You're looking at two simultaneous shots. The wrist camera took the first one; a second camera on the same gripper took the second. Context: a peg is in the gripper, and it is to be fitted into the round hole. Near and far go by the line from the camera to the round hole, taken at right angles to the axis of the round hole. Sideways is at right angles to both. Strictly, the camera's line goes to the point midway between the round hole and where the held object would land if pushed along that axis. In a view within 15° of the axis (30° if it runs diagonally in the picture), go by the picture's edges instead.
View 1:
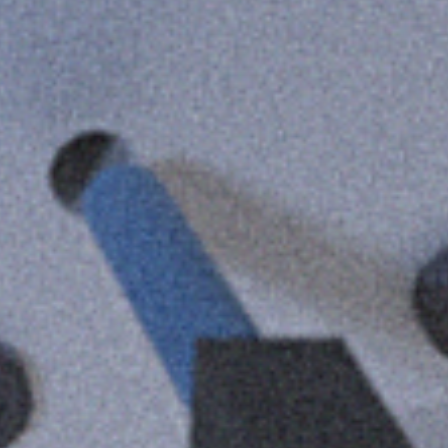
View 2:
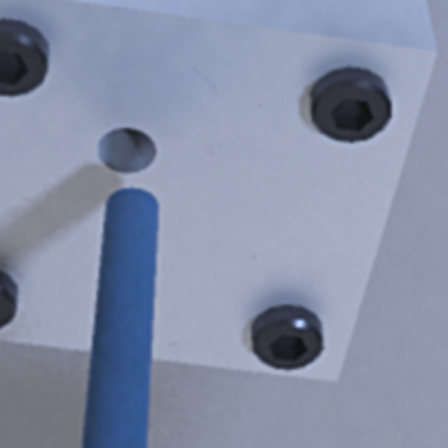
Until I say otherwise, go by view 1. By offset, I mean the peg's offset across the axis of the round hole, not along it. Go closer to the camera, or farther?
Farther.
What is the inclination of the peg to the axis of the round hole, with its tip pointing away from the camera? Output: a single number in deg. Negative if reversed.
0
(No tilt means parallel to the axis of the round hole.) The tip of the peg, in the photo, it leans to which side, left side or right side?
left
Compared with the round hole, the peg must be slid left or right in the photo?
Left
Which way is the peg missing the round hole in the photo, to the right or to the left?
It's missing it to the right.
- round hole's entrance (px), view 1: (95, 175)
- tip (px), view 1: (125, 205)
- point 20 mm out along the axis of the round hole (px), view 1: (197, 381)
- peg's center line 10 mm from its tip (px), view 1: (183, 302)
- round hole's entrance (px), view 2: (126, 150)
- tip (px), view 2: (132, 207)
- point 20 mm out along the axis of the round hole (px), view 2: (104, 362)
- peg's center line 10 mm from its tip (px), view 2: (124, 316)
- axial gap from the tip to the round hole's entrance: 0.0056 m
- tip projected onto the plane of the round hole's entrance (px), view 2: (137, 156)
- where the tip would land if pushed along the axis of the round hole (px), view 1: (101, 157)
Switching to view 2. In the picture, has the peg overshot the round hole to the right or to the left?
It has overshot to the right.
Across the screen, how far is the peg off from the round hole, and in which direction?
0.9 mm to the right
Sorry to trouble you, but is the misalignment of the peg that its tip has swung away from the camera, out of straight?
No
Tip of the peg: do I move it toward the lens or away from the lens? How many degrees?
Away from the lens, 2°
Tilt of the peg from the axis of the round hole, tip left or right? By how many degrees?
1 degree left
